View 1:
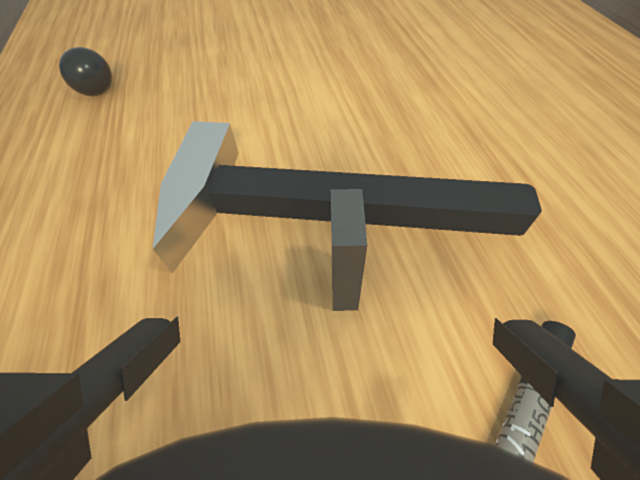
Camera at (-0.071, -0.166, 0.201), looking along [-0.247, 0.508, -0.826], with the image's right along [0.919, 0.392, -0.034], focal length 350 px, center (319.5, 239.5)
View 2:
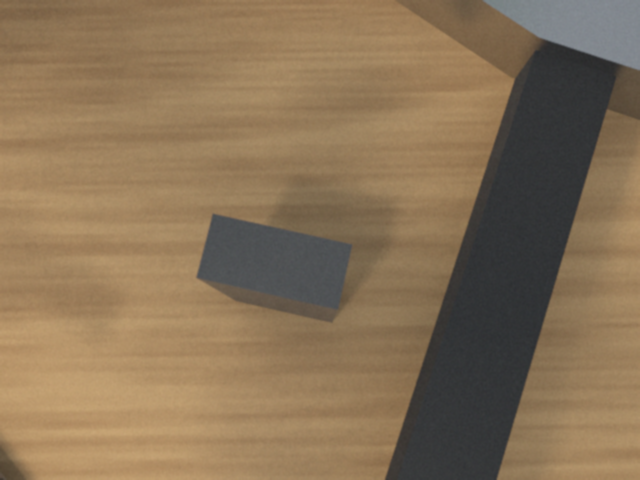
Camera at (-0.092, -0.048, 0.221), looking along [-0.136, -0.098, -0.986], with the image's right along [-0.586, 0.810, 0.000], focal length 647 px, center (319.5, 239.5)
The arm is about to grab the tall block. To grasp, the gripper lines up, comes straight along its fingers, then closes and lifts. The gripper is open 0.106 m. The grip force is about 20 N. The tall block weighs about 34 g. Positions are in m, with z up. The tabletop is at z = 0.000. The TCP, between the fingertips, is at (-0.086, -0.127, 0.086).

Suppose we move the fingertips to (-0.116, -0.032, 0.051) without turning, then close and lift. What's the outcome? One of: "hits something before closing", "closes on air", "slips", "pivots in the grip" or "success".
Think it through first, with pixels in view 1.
Open fingertips: (256, 186) and (439, 184)
Their height above the table: 0.051 m
Way in: clear.
The fingers overlap it by 0.035 m from their tips.
Width at the pads: 0.015 m
Once gripped, the pads press on it head-on.
Weight: about 34 g
Center of mass: (345, 256)
The pads can hold that.
Answer: success

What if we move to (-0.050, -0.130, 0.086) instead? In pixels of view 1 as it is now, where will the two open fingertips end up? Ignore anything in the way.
(267, 380) and (615, 384)
